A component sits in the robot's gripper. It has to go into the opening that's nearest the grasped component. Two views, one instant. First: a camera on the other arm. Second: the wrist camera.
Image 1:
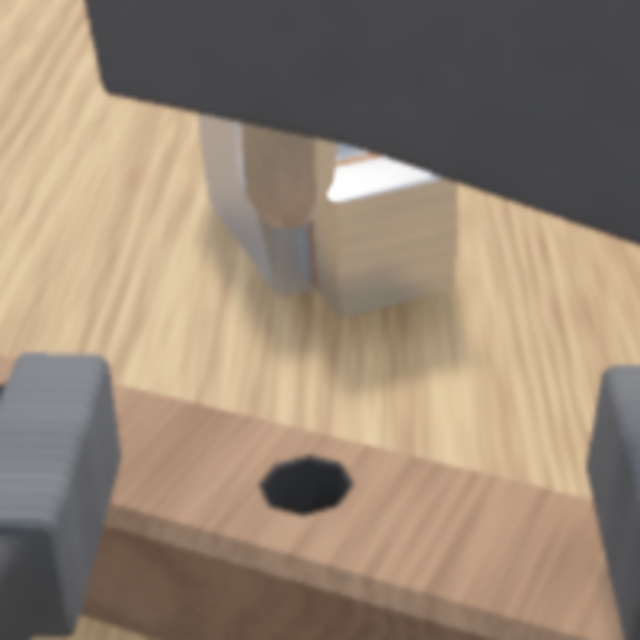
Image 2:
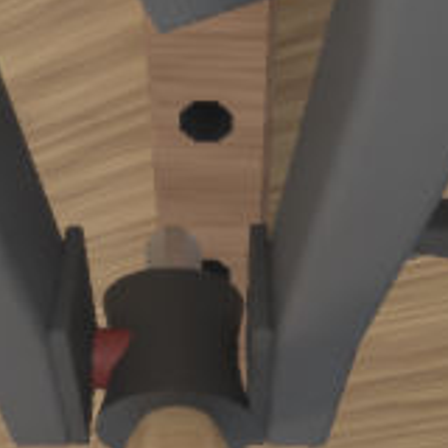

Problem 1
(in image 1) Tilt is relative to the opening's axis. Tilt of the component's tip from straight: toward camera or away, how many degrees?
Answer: Away, 9°
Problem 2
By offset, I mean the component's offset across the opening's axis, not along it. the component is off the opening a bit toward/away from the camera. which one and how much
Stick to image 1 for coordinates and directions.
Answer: away, 3.9 mm
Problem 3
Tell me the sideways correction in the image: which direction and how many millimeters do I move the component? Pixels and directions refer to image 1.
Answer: Left, 0.6 mm
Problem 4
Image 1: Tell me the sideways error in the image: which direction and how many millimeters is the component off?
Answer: Right, 0.6 mm
